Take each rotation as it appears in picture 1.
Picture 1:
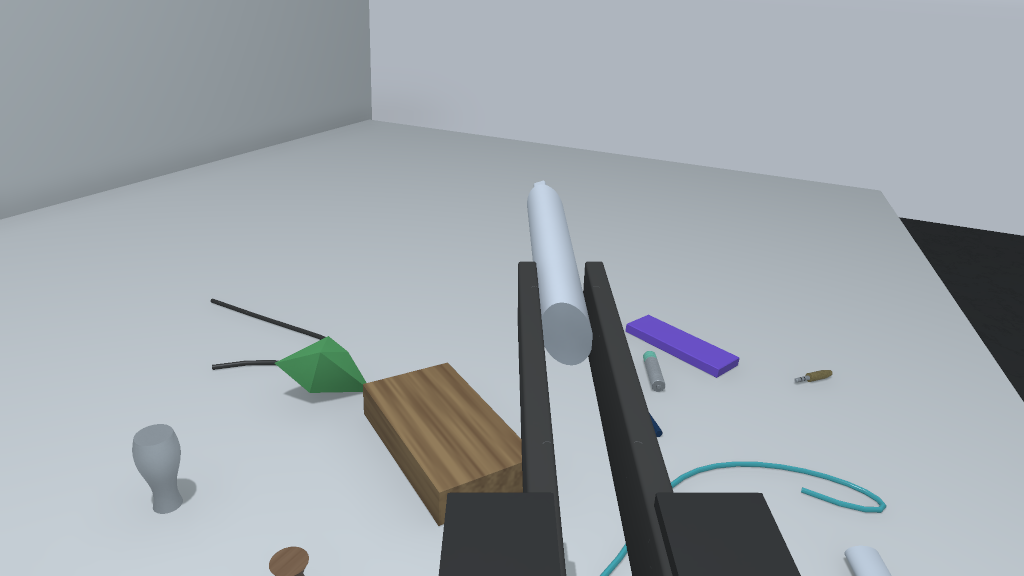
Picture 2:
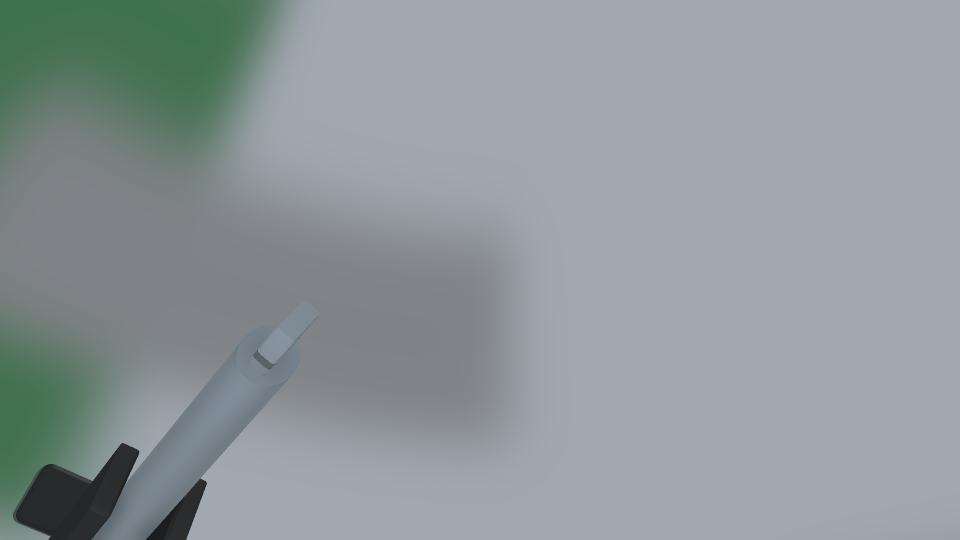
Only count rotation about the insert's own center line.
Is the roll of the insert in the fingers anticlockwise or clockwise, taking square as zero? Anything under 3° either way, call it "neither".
Anticlockwise
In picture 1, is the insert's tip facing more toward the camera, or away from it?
Away
